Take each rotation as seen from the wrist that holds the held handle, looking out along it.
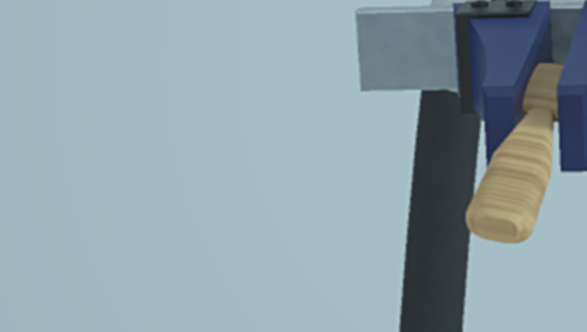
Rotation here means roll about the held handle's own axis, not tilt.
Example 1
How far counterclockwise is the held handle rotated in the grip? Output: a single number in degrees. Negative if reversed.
12.6
